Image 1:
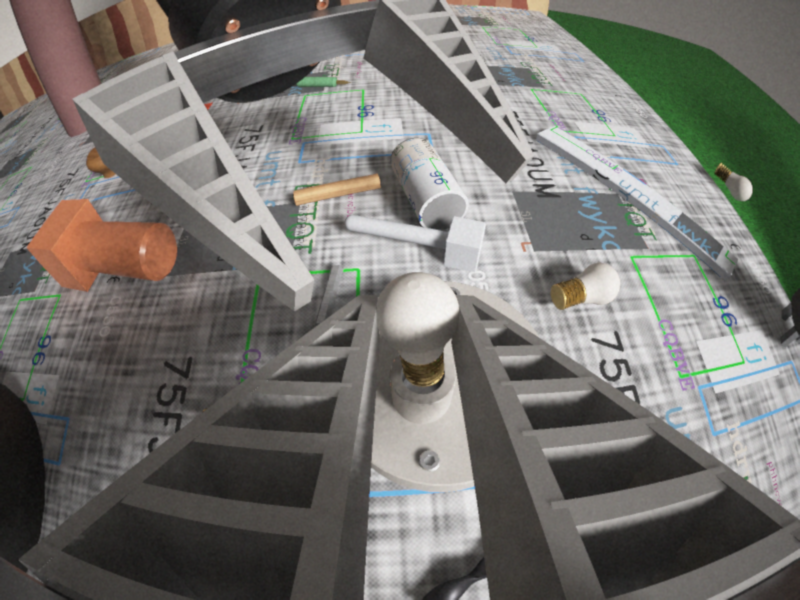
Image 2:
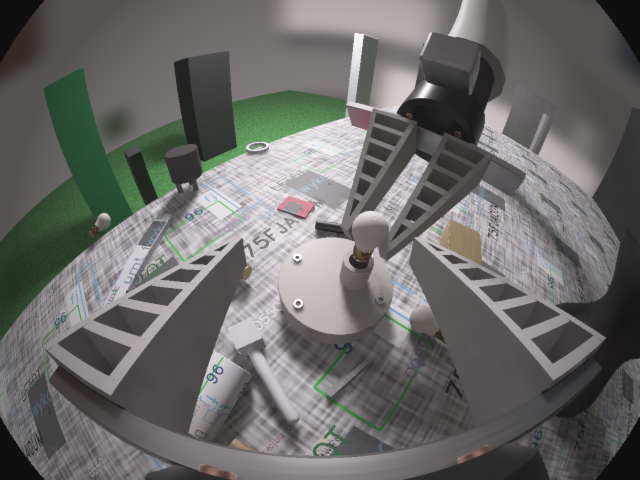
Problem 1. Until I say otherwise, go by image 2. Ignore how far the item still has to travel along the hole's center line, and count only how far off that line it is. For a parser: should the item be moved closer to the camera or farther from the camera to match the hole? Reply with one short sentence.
It should be moved closer to the camera.
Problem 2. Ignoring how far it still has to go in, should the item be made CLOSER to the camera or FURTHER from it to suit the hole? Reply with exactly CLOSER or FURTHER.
CLOSER
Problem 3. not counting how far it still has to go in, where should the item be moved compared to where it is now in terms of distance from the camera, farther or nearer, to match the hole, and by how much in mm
nearer, 1.0 mm
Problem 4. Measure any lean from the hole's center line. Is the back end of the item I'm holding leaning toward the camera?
Yes.
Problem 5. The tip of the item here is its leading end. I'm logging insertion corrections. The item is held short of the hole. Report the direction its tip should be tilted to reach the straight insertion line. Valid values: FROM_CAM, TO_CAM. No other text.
TO_CAM
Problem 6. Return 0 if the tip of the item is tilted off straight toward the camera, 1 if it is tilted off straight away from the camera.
1
